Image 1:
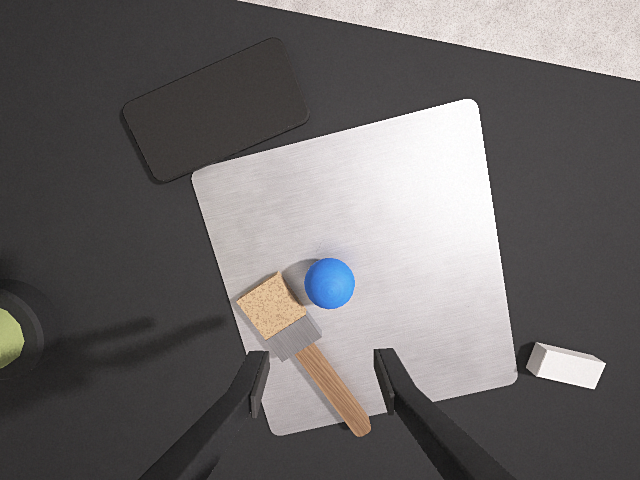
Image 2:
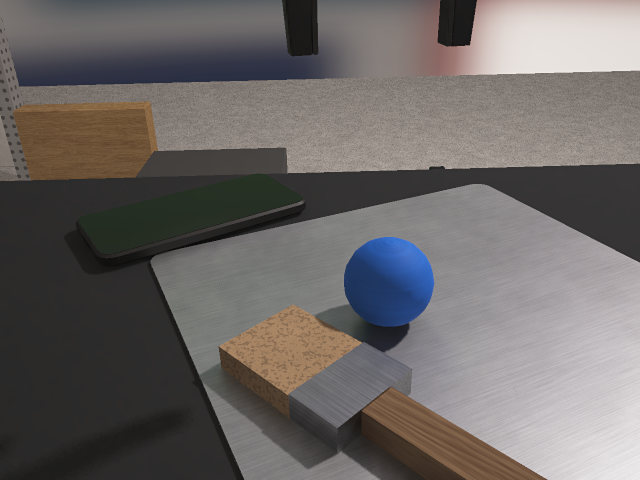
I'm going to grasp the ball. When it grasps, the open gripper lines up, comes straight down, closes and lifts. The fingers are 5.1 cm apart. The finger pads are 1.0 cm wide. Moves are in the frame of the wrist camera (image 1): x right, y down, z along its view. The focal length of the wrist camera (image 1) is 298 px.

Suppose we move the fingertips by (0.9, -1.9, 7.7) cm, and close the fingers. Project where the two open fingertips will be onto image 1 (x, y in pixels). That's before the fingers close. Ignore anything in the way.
(299, 293) and (367, 291)

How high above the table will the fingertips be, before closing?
5.1 cm

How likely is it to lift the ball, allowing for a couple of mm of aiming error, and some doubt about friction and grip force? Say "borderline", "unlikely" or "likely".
unlikely

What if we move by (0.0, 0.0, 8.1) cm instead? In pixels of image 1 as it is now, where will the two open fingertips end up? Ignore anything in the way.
(287, 317) and (354, 315)

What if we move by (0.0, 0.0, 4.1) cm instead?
(280, 333) and (361, 331)

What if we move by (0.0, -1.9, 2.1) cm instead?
(275, 310) and (366, 308)

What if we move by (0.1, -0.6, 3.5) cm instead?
(281, 327) and (364, 325)
